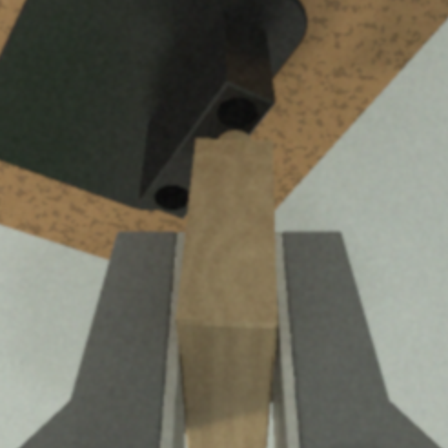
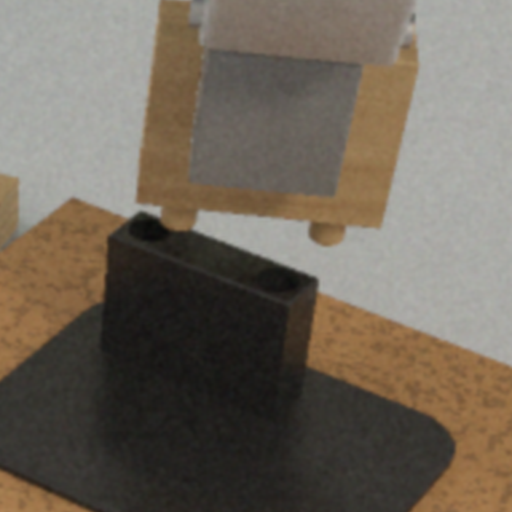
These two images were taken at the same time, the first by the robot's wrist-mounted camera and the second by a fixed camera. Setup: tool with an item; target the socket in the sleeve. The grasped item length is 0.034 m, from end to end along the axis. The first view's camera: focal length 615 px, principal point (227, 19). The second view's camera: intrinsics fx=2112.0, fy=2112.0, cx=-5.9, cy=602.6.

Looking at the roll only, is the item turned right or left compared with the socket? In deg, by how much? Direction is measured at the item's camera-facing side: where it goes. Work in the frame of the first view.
left, 30°

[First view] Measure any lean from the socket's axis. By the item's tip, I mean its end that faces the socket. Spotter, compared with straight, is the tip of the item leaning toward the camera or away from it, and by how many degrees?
Toward the camera, 2°

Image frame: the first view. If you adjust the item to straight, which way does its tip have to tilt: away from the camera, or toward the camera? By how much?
Away from the camera, 2 degrees

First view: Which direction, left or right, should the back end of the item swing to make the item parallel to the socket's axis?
right

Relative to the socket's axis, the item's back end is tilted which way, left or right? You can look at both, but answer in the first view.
left

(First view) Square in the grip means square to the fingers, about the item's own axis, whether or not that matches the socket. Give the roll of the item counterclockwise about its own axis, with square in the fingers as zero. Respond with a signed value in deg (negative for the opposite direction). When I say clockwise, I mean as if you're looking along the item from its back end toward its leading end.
0

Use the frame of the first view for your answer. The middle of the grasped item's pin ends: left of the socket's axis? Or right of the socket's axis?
right

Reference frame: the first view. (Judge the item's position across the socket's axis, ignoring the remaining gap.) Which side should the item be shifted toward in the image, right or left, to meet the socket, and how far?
Left, 5.3 mm

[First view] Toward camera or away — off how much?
5.7 mm away from the camera.

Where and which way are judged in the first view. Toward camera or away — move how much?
5.7 mm toward the camera.
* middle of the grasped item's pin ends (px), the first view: (234, 186)
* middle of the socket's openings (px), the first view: (203, 157)
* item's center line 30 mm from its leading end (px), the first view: (228, 367)
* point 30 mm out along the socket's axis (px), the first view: (200, 328)
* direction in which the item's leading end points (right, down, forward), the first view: [0.04, -0.57, 0.82]
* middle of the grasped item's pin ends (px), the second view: (251, 230)
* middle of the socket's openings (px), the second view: (212, 254)
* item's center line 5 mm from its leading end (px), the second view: (256, 203)
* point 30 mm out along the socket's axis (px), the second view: (232, 72)
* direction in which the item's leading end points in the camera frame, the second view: [-0.06, 0.69, 0.72]
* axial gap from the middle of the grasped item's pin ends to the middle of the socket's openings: 1.3 mm
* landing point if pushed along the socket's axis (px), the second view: (250, 238)
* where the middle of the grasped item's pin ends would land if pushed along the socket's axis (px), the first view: (234, 180)
